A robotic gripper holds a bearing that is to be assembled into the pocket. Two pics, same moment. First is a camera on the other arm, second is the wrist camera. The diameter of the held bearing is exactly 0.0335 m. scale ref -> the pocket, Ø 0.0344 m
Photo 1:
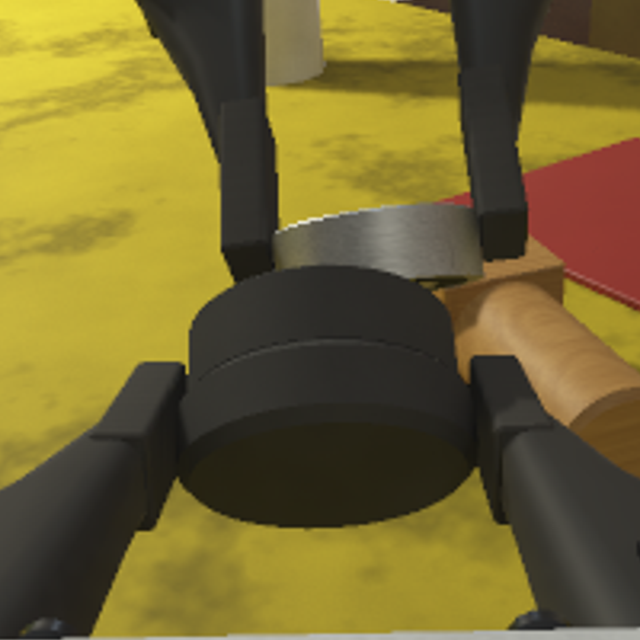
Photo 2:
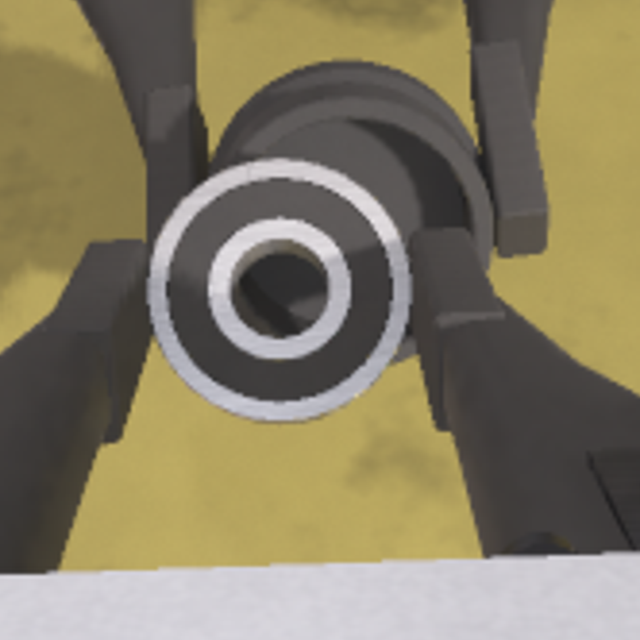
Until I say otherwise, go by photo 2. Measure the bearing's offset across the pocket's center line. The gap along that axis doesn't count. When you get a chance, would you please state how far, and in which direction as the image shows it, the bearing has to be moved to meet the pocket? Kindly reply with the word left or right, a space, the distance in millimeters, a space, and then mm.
right 9.7 mm
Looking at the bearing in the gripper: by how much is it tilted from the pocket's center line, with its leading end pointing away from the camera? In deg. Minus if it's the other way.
28
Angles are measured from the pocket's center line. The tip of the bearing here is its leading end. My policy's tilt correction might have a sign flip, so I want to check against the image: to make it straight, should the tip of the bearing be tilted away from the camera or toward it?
The tip should be tilted toward the camera.
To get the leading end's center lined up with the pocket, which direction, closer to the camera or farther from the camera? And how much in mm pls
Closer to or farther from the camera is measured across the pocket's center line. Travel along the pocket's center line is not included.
Closer, 4.7 mm
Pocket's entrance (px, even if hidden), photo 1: [321, 337]
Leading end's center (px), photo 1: [381, 291]
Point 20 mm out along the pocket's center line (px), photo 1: [315, 232]
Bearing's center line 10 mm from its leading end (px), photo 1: [374, 230]
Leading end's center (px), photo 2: [281, 299]
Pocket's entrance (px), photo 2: [350, 240]
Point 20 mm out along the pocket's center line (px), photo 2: [356, 289]
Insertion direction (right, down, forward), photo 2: [-0.01, -0.34, 0.94]
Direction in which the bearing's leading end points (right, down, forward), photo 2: [0.00, 0.14, 0.99]
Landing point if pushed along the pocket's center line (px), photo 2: [282, 274]
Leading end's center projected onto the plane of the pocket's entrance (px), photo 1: [386, 345]
